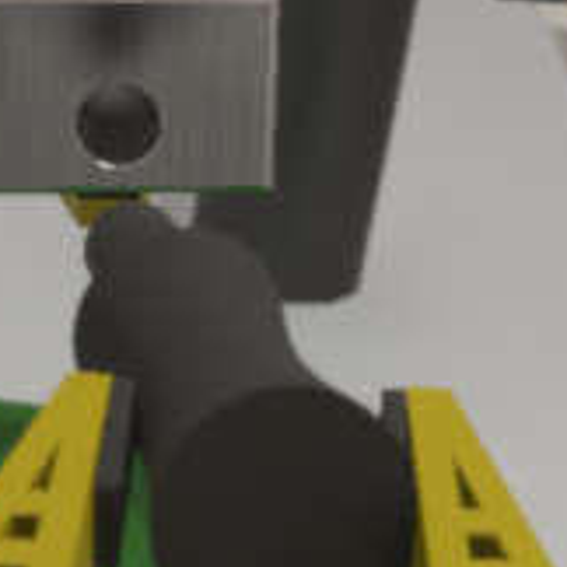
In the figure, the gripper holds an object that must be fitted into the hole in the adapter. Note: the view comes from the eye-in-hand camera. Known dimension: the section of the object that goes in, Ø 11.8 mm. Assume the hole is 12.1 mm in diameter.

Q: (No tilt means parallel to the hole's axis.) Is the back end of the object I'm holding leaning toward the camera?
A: Yes.
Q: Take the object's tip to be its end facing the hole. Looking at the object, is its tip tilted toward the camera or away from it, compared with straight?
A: away
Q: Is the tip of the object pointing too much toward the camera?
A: No
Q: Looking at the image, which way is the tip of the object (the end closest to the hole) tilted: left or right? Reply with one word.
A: left
